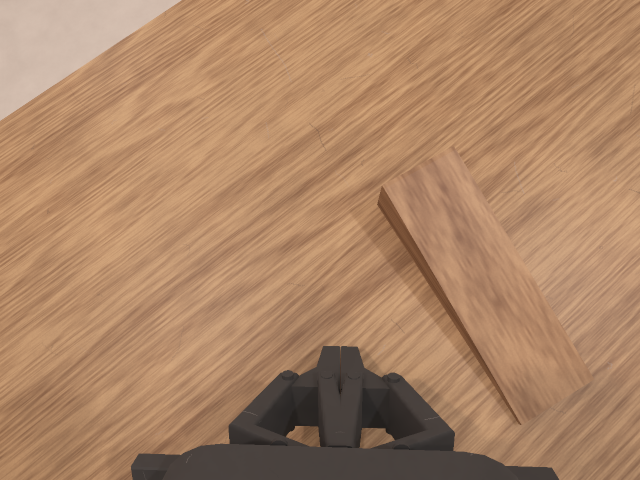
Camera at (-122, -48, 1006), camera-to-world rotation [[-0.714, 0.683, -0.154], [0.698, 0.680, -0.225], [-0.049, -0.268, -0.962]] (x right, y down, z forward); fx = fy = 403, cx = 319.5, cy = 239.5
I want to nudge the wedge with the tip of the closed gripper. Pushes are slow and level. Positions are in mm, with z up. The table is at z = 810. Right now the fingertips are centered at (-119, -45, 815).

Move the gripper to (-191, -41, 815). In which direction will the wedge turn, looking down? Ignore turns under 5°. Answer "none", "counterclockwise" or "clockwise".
none

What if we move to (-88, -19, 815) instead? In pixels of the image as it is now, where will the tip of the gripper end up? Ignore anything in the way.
(331, 462)

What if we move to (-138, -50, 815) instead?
(362, 324)

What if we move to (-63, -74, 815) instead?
(205, 406)
